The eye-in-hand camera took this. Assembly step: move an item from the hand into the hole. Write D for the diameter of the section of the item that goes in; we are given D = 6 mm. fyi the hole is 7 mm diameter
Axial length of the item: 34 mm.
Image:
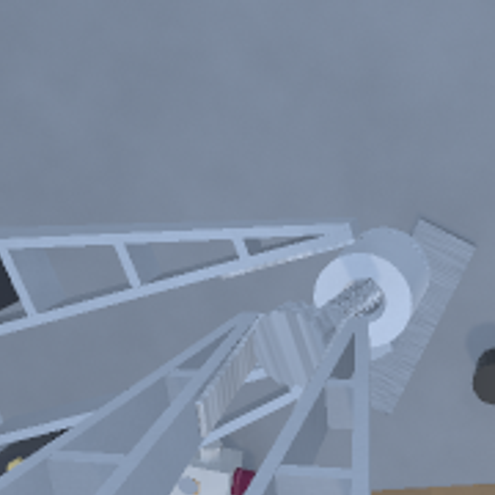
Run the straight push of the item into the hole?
No. Tilt the item's tail end 11.6° right, pivoting on its tip. Move the item 1.7 mm left and 2.5 mm down in the image. Then guide it straight in.
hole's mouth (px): [362, 301]
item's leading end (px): [369, 291]
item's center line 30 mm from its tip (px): [300, 340]
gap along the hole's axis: 1.4 mm
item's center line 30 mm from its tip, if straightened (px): [333, 337]
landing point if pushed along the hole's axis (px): [370, 289]
